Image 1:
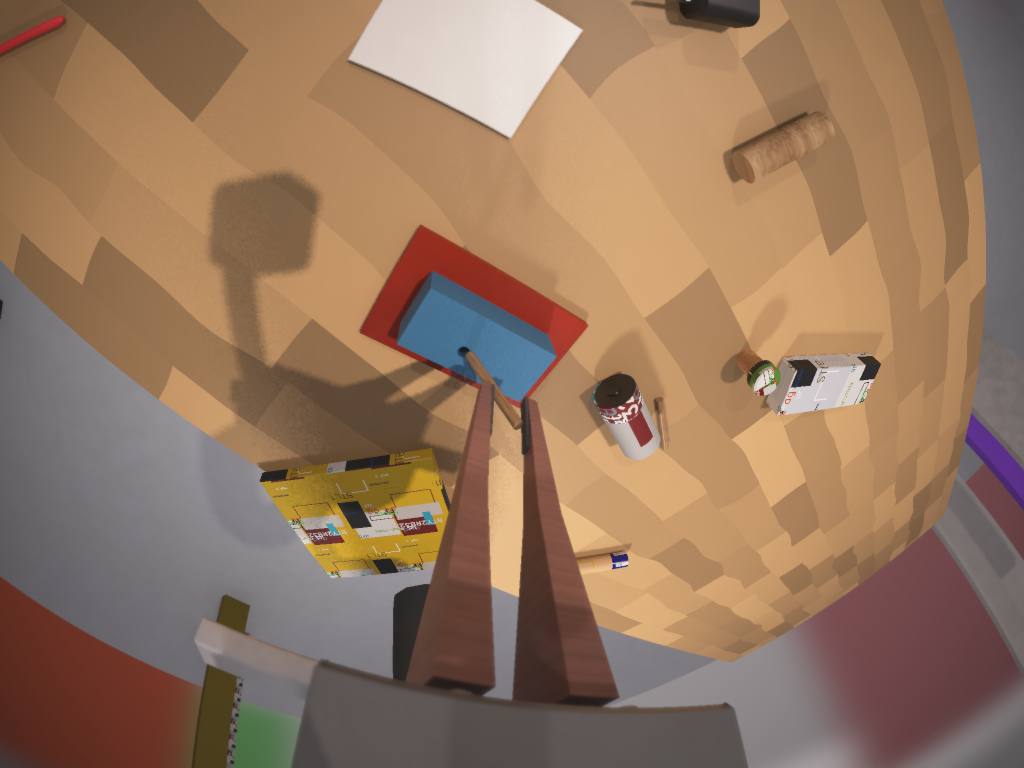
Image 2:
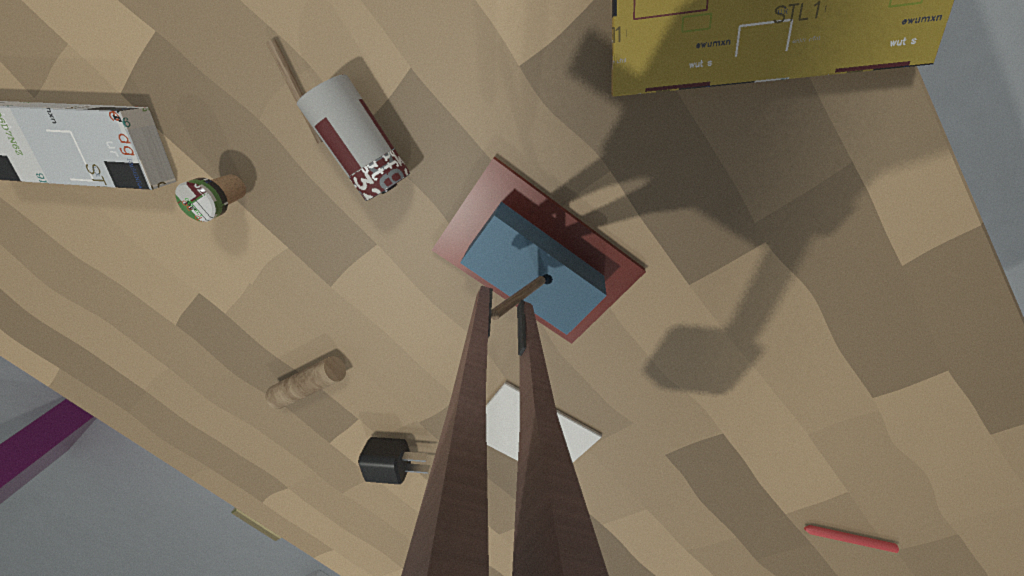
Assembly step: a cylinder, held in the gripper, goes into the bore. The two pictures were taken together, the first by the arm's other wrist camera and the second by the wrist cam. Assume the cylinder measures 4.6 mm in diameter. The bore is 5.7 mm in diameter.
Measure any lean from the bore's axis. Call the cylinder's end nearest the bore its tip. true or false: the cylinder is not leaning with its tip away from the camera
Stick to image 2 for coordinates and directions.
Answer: false
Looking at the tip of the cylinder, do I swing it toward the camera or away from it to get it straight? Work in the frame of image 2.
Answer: Toward
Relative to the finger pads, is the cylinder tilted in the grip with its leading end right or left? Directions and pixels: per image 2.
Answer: right
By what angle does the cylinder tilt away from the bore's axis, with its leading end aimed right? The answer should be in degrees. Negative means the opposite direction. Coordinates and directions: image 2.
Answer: 21
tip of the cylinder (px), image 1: x=470, y=355
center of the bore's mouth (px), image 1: x=463, y=352
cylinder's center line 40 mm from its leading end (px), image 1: x=511, y=415
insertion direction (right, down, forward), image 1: [-0.14, -0.58, 0.80]
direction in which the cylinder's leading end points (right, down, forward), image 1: [-0.47, -0.62, 0.62]
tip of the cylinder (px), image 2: x=541, y=280
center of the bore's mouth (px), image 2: x=546, y=279
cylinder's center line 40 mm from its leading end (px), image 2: x=501, y=309
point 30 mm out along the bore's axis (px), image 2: x=542, y=312
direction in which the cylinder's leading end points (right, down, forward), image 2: [0.46, -0.31, 0.83]
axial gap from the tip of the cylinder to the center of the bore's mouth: 2 mm
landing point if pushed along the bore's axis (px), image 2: x=541, y=278
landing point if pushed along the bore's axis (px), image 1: x=469, y=352
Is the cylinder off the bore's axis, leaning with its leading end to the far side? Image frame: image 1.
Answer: no
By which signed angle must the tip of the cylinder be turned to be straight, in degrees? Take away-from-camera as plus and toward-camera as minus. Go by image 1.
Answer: +9°
